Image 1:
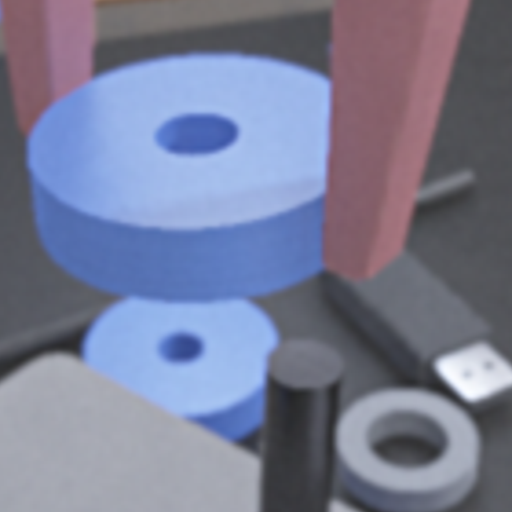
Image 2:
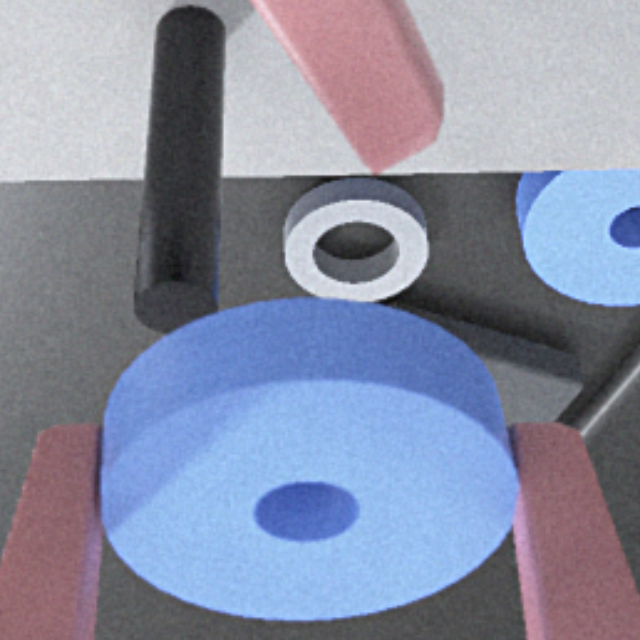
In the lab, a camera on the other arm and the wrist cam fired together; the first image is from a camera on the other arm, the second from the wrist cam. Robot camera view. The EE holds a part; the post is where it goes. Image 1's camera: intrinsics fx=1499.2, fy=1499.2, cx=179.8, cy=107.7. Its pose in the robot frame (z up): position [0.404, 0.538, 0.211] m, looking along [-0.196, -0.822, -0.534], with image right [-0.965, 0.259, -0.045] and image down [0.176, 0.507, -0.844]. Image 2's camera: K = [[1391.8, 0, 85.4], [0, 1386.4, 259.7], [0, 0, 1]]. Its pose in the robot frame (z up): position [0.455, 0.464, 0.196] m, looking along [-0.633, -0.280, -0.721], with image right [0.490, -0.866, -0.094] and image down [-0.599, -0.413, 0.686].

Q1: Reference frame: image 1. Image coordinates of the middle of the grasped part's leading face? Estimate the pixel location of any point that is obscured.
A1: (201, 206)

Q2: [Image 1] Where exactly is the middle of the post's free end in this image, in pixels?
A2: (303, 363)

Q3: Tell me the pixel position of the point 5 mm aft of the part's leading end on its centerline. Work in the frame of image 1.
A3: (199, 170)

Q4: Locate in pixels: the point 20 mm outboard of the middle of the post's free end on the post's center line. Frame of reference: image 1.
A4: (313, 222)

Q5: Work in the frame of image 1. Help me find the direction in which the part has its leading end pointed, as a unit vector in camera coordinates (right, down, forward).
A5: [0.07, 0.87, 0.49]

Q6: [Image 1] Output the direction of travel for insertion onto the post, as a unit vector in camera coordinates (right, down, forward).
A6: [-0.01, 0.88, 0.47]

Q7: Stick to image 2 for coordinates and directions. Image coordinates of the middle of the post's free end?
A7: (175, 309)

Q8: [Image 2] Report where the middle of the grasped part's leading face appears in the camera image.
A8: (299, 429)

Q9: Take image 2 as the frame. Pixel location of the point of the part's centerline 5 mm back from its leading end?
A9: (302, 470)

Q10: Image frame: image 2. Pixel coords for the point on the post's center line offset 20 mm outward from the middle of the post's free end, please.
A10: (167, 462)

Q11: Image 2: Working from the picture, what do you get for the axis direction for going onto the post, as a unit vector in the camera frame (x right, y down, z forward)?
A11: [0.08, -0.75, 0.65]

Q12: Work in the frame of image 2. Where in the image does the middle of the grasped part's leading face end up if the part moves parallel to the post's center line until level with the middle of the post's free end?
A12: (296, 286)

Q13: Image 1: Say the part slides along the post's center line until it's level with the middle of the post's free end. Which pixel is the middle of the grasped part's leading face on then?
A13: (198, 334)

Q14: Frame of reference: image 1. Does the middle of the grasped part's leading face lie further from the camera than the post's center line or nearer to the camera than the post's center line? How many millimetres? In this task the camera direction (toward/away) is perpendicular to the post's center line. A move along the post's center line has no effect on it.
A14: further, 5 mm

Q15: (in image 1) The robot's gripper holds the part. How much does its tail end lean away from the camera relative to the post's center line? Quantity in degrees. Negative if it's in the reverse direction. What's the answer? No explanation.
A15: -1.2

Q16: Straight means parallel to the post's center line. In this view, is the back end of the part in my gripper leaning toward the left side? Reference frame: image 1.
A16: Yes

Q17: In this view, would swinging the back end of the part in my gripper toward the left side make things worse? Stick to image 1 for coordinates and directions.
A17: Yes
